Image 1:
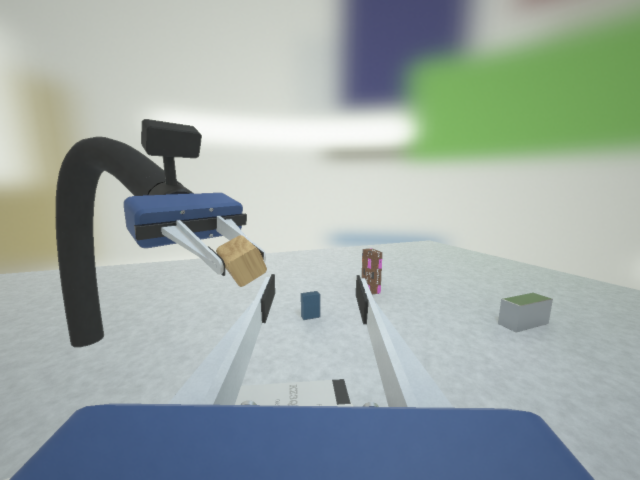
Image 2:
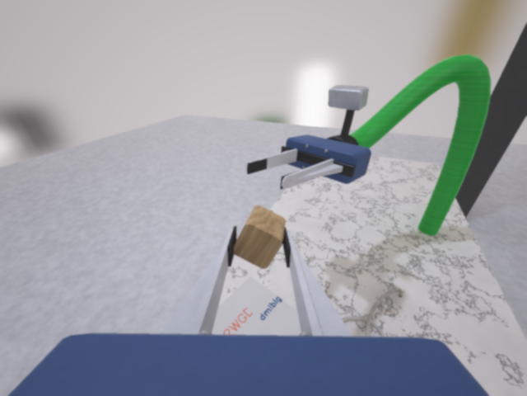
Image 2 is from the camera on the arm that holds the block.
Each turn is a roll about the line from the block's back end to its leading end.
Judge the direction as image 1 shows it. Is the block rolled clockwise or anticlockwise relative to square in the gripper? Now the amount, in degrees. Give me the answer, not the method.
25° anticlockwise

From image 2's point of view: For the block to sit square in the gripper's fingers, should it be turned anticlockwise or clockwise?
Anticlockwise

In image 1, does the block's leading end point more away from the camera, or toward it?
Toward
